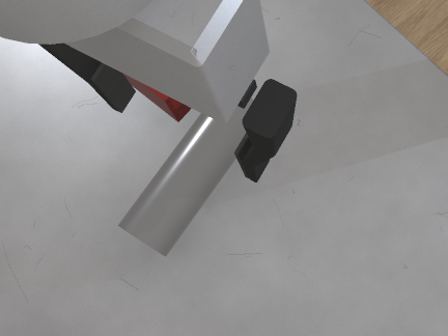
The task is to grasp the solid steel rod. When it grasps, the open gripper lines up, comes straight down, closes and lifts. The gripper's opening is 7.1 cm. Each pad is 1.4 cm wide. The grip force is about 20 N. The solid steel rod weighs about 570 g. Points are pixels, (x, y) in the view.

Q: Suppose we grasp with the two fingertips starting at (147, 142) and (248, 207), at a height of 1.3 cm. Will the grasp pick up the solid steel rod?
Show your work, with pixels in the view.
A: Way in: clear.
The fingers overlap it by 1.7 cm from their tips.
Width at the pads: 3.0 cm
Once gripped, the pads press on it head-on.
Weight: about 570 g
Center of mass: (194, 169), 0.1 cm horizontally from the middle of where it's gripped
The pads can hold that.
Answer: Yes.
